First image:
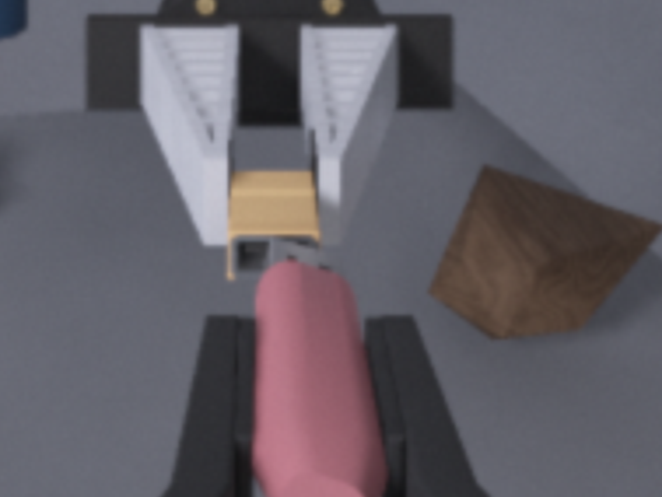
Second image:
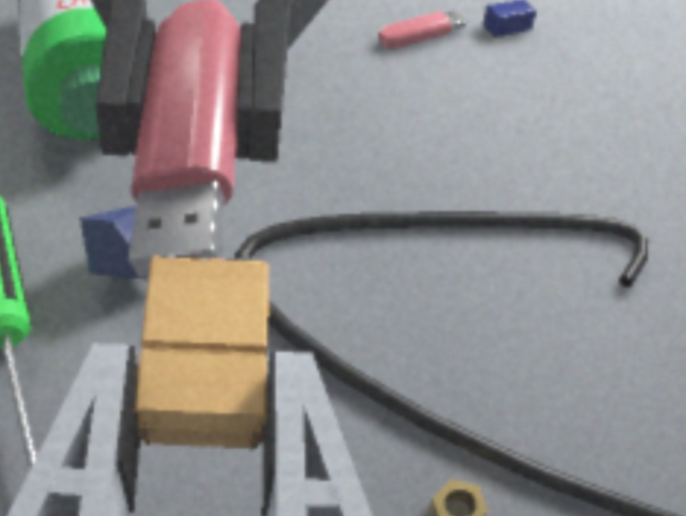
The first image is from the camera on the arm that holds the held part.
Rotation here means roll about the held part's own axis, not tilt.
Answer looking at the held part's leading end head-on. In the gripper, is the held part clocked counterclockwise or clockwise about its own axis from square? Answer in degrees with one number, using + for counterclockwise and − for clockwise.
17
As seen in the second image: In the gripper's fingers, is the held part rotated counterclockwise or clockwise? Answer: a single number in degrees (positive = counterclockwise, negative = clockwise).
17
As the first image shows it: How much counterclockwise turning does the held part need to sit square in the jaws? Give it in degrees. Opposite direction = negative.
17
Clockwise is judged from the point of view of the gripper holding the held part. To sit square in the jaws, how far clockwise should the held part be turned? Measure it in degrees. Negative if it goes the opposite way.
-17
